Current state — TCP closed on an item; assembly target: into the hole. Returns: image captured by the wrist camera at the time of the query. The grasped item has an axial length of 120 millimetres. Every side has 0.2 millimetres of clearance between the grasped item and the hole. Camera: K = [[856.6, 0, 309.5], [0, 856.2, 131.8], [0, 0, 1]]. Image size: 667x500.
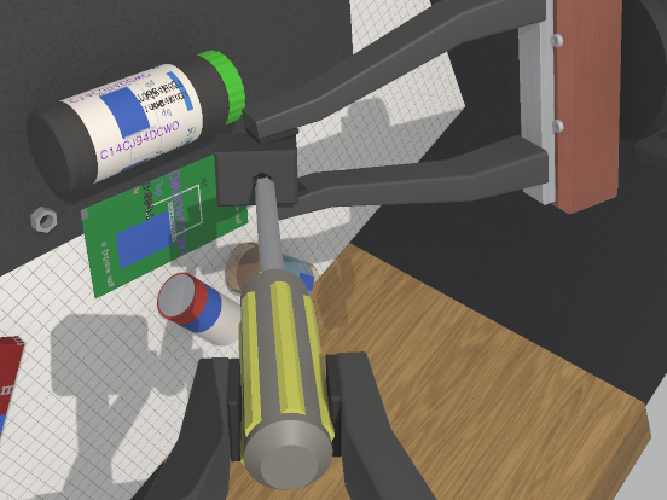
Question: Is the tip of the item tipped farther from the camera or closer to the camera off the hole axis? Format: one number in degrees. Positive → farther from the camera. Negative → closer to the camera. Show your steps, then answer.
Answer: If it were straight, the item would be seen about 25° from end-on
It's seen about 25° from end-on
Its tail end leans 25 - 25 = 0°
Final answer: 0
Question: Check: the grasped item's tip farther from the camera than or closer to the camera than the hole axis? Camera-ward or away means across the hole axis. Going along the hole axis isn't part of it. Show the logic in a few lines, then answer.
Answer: Tip at (264, 185), hole at (262, 182)
Gap along the axis ≈ 7.8 mm
Pushed straight in, it lands at (264, 174)
Its miss has a component of 7.5 px closer to the camera
Scale that way ≈ 2.85 px/mm
Offset = 7.5 / 2.85 = 2.6 mm
Final answer: closer
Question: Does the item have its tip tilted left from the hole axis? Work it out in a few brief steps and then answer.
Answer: Tip at (264, 185)
50 mm back along its center line: (271, 268)
If it were straight, that would be at (264, 267)
The difference has a component of 7.7 px right
At about 3.9 px/mm, that's 7.7 / 3.9 = 2.0 mm
Its tail end leans asin(2.0 / 50) = 2° that way, so its tip points left
Final answer: yes
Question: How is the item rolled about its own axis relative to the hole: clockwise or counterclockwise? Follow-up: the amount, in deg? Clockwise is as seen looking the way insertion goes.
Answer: 16° clockwise
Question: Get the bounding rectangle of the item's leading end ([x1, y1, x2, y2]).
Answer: [255, 176, 273, 193]
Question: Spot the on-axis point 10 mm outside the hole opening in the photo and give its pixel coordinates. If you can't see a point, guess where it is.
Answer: (261, 195)
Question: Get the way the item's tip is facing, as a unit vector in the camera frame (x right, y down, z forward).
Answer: [-0.09, -0.37, 0.92]
